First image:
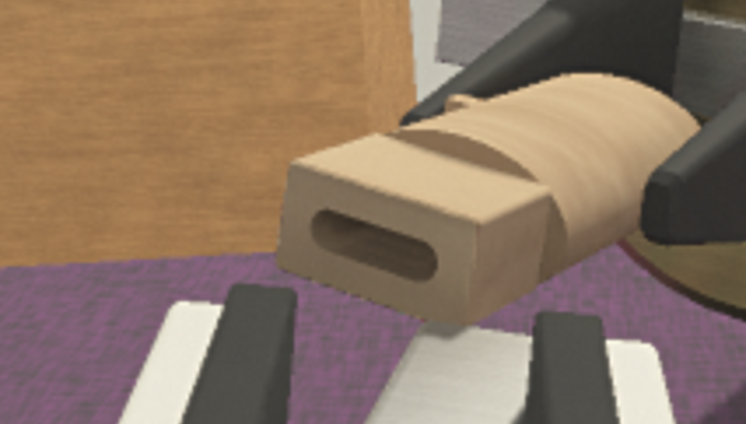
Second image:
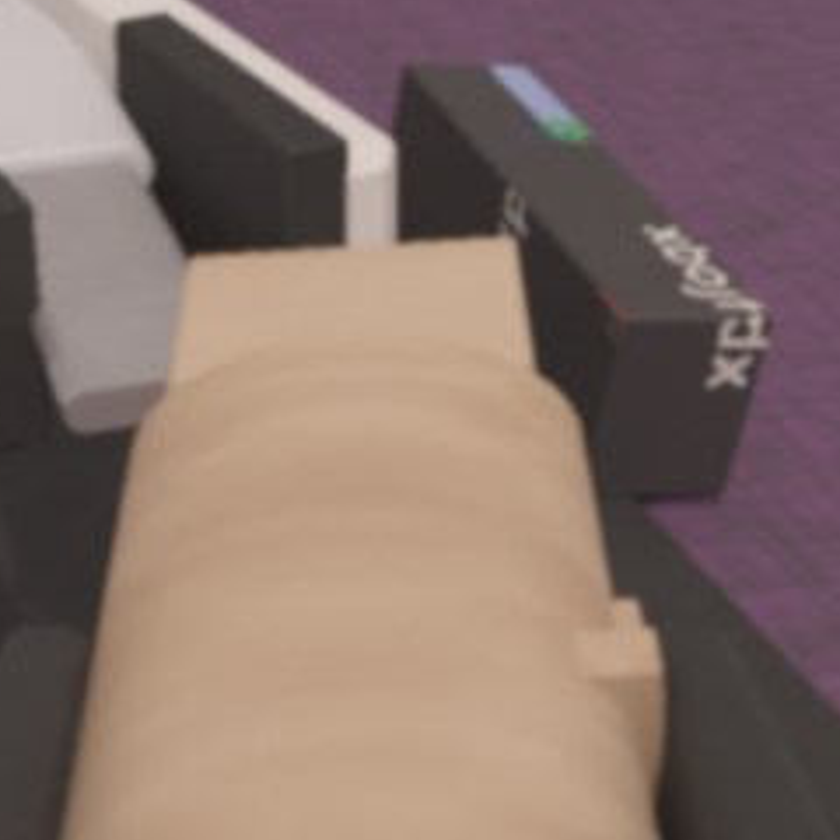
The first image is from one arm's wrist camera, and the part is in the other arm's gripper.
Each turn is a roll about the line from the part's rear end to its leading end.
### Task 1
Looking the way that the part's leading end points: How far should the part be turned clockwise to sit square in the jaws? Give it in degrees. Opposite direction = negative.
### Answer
+4
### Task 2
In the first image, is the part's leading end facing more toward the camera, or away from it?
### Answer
Toward
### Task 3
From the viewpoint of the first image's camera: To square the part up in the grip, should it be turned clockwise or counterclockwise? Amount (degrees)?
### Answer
4° counterclockwise
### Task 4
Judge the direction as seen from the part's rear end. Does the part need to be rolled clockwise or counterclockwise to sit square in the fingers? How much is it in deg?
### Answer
4° clockwise
